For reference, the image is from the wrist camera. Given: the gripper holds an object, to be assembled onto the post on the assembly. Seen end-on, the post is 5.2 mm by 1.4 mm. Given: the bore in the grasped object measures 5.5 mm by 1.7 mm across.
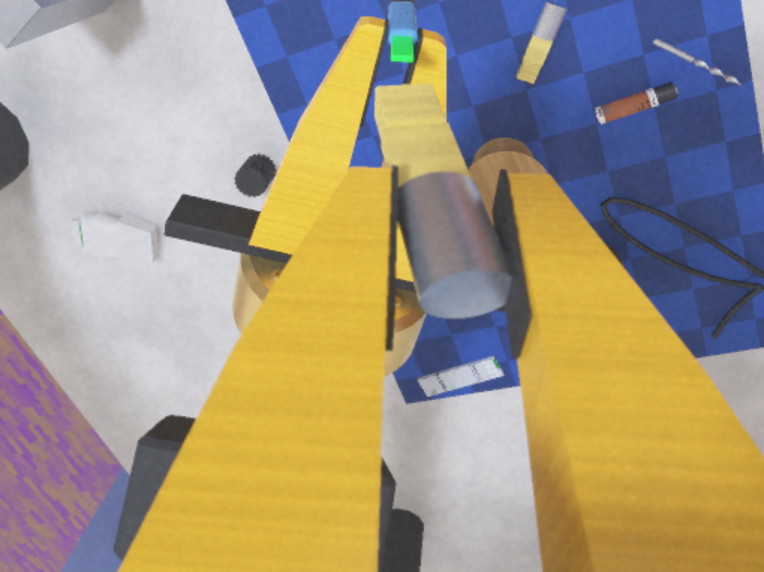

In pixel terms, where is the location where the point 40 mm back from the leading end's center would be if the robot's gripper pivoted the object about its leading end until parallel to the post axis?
[402, 202]

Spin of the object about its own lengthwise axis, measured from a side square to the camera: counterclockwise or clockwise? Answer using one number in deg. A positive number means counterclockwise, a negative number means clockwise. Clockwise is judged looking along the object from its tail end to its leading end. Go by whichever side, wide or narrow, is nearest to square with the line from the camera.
-19.4

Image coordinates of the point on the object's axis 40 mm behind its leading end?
[457, 261]

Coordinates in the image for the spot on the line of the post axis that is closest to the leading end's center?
[402, 99]

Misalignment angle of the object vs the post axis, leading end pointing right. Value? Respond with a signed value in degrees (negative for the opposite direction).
-11.0

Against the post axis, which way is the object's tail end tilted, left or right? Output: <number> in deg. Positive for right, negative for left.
11.0

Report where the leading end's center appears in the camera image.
[402, 99]

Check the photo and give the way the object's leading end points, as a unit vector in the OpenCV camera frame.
[-0.14, -0.67, 0.73]

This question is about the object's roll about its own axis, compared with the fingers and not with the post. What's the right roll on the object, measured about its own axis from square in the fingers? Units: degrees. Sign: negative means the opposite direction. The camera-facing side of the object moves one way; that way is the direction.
1.6

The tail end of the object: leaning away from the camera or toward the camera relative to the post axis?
away

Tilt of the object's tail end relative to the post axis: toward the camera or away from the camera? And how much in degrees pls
away, 15.8°

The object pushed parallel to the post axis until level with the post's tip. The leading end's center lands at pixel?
[402, 58]

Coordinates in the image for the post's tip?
[402, 59]

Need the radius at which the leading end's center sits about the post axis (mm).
0.1 mm
